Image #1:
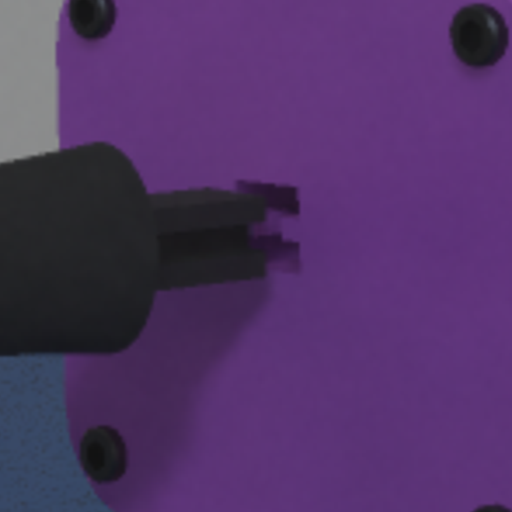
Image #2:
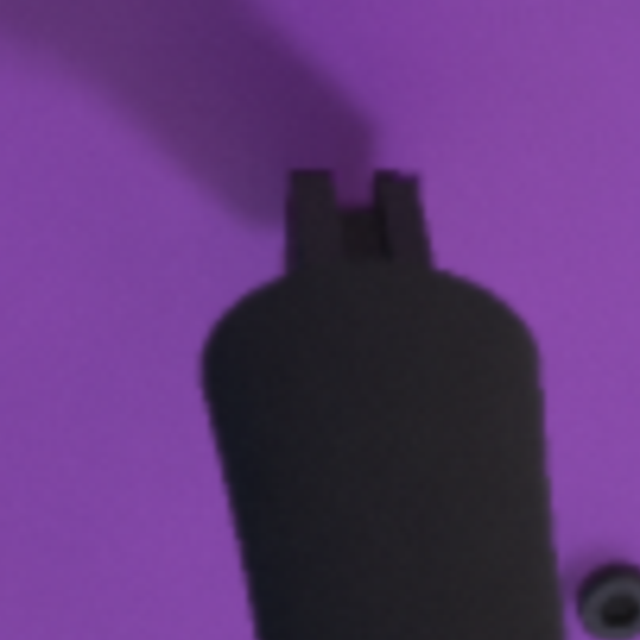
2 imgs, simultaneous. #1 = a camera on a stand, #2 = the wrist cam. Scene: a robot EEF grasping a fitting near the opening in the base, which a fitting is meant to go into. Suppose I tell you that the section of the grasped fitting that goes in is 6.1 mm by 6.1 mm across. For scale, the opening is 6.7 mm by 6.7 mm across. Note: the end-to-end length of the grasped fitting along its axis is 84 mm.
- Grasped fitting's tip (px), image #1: x=238, y=231
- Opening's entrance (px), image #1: x=267, y=226
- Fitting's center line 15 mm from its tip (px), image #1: x=92, y=249
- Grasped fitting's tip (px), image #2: x=349, y=230
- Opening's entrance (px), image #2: x=351, y=228
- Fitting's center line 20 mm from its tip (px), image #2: x=382, y=442
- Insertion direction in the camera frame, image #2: [-0.09, -0.42, 0.90]
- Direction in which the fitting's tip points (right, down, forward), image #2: [-0.09, -0.42, 0.90]
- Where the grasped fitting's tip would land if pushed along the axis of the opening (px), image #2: x=346, y=211
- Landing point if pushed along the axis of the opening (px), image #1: x=258, y=229
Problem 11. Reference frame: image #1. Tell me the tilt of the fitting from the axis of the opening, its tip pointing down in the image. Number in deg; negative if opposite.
0
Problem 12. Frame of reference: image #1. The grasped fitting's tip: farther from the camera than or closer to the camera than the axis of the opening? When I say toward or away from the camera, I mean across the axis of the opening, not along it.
Farther
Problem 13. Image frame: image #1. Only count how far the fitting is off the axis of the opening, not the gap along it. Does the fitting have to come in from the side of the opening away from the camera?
Yes
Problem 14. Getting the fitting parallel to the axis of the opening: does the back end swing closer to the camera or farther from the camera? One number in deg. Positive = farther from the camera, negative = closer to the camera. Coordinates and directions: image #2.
0
